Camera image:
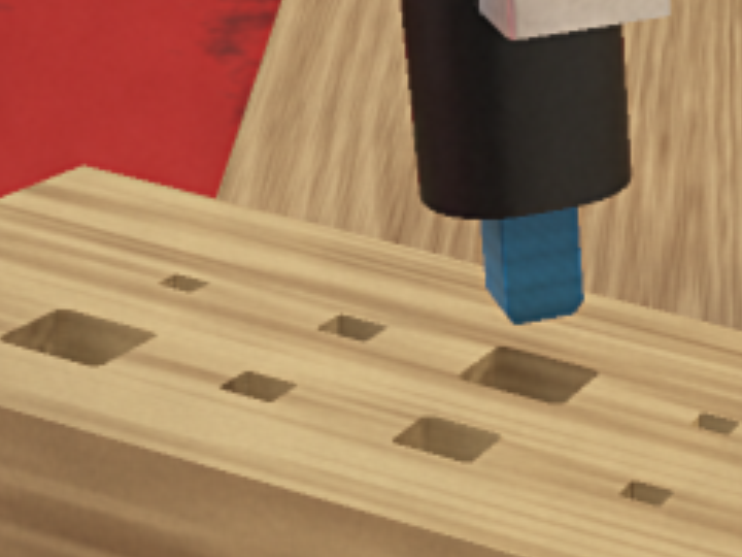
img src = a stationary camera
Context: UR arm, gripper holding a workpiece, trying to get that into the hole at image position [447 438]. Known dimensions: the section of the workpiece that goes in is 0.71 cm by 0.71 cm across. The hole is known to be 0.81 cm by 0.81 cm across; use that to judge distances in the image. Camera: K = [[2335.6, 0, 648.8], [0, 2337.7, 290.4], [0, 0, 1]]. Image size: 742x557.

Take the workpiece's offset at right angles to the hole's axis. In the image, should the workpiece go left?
Yes
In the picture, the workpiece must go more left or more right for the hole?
More left
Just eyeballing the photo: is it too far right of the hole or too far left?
It's too far right.
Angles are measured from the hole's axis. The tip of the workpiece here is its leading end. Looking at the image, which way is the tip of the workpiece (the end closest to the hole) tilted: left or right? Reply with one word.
right
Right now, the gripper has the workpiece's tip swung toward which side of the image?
Right
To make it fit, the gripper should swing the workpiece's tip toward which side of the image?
Left
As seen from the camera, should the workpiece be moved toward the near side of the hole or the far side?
far
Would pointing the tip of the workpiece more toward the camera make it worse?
No
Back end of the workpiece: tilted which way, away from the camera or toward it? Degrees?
Toward the camera, 4°
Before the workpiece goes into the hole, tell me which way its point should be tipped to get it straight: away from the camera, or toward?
Toward
